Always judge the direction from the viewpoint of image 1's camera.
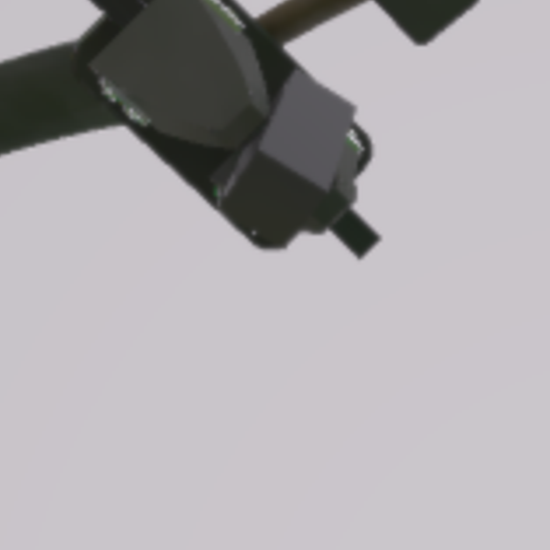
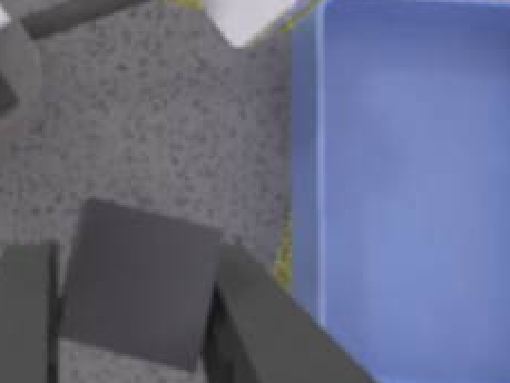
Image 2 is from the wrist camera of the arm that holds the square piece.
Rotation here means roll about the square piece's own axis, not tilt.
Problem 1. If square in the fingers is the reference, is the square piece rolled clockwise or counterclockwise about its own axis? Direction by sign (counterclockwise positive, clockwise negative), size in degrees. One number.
13.8
